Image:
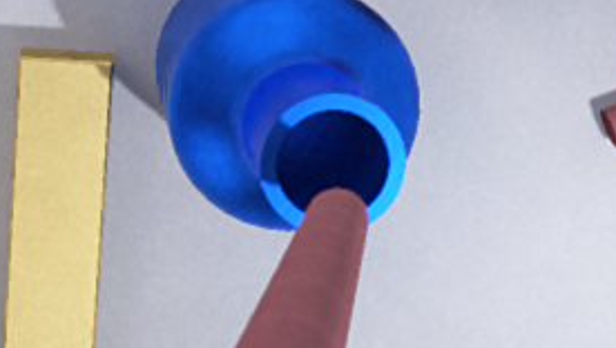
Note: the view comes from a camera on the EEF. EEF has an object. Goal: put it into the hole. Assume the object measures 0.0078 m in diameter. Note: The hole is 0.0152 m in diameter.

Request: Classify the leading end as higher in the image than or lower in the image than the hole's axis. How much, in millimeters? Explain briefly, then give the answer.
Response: Leading end at [337, 219], hole at [332, 165]
Gap along the axis ≈ 14.6 mm
Pushed straight in, it lands at [322, 195]
Its miss has a component of 30.4 px down in the image
Scale that way ≈ 7.32 px/mm
Offset = 30.4 / 7.32 = 4.2 mm
Final answer: Lower, 4.2 mm

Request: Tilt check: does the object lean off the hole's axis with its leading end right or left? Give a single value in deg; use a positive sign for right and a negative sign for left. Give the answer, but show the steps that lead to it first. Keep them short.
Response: Leading end at [337, 219]
50 mm back along its center line: [317, 276]
If it were straight, that would be at [408, 332]
The difference has a component of 91.4 px left
At about 10.35 px/mm, that's 91.4 / 10.35 = 8.8 mm
Its rear end leans asin(8.8 / 50) = 10° that way, so its leading end points right
Final answer: 10

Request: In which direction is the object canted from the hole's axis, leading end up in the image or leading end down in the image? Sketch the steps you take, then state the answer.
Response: Leading end at [337, 219]
50 mm back along its center line: [317, 276]
If it were straight, that would be at [408, 332]
The difference has a component of 52.3 px up in the image
At about 9.87 px/mm, that's 52.3 / 9.87 = 5.3 mm
Its rear end leans asin(5.3 / 50) = 6° that way, so its leading end points down in the image
Final answer: Down

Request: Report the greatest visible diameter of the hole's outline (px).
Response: 115 px

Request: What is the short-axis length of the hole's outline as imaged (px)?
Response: 110 px

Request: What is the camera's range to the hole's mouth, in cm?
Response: 23.5 cm

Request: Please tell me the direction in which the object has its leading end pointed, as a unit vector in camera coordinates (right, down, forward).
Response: [0.24, -0.10, 0.97]

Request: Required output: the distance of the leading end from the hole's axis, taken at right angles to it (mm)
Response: 4.3 mm

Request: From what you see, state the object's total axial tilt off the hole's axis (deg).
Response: 12°
